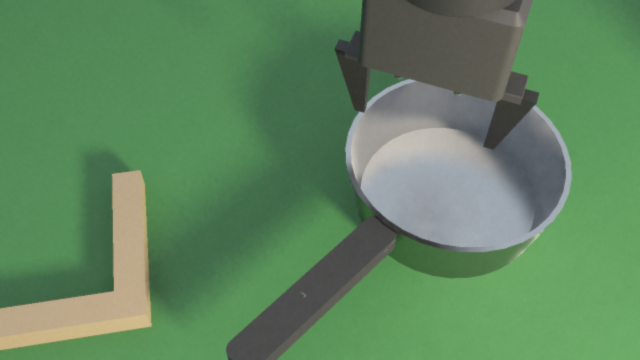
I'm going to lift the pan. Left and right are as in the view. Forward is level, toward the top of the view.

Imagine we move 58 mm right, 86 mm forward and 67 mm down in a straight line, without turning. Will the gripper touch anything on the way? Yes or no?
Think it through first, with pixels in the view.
Path of the gripper's tip: (423, 127) to (478, 98)
Height above the table: 76 mm to 9 mm
After 54 mm, a finger hits the pan at (389, 91).
Answer: Yes
